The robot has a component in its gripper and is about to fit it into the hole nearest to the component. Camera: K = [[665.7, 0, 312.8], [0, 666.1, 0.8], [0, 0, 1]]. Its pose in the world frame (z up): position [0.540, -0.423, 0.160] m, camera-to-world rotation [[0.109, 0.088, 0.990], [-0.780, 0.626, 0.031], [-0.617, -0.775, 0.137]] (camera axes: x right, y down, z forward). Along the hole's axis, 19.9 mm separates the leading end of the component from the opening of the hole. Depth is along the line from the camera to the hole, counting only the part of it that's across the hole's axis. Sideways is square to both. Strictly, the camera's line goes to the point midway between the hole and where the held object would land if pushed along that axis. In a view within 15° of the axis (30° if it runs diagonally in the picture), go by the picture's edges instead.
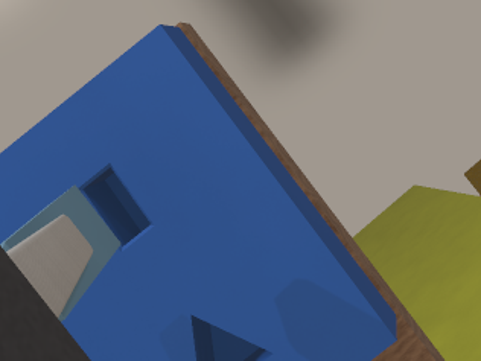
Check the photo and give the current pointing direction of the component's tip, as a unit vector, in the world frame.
[0.99, 0.03, 0.15]

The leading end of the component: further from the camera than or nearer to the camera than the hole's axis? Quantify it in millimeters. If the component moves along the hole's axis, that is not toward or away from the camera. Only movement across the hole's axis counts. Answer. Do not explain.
0.0 mm

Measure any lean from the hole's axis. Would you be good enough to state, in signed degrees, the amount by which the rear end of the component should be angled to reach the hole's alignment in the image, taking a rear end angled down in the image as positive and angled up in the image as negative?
-8°

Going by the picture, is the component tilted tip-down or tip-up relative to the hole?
tip-up

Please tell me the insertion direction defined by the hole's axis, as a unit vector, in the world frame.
[1.00, 0.00, 0.00]
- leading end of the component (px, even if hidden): [84, 224]
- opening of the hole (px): [115, 207]
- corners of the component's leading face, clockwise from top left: [52, 206], [75, 188], [117, 241], [93, 259]
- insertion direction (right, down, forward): [0.11, 0.09, 0.99]
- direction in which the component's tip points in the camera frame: [-0.01, -0.01, 1.00]
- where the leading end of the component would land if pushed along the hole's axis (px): [115, 207]
